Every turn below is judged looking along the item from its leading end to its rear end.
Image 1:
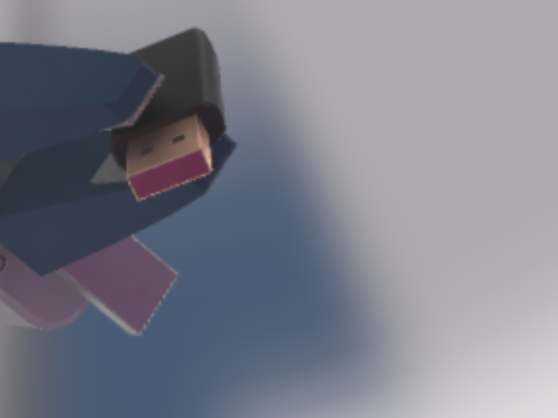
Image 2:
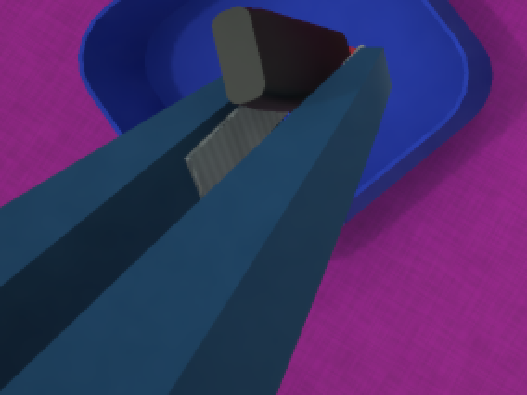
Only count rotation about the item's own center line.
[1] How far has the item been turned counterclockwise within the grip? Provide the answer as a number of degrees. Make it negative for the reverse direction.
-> -23
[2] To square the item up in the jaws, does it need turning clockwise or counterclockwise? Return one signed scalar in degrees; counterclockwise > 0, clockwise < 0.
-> 23
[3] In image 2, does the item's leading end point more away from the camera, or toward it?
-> away
